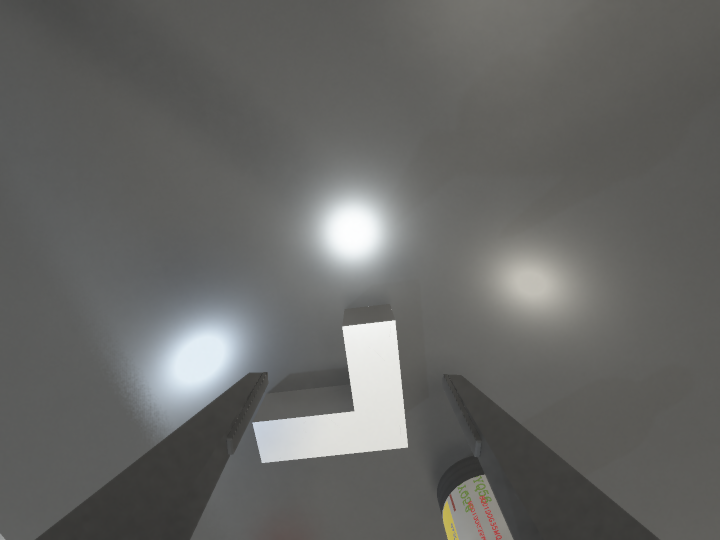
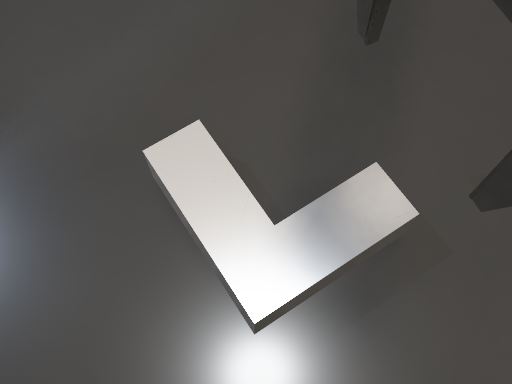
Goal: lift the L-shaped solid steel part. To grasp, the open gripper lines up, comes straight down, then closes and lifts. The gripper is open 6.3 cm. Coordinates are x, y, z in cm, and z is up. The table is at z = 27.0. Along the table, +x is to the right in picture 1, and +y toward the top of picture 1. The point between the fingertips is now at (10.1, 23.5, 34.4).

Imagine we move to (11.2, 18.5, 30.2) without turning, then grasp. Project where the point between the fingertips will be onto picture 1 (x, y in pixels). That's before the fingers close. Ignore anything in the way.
(376, 414)

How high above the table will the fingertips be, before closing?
3.2 cm

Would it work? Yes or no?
No

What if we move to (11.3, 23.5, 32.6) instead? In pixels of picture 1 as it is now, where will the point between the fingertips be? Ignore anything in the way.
(382, 353)

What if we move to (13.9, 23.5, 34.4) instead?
(460, 378)

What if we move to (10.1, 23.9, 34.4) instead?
(355, 367)

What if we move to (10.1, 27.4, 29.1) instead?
(356, 248)

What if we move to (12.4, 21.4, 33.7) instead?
(411, 414)

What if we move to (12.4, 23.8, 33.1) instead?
(413, 352)

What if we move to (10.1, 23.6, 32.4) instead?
(355, 348)
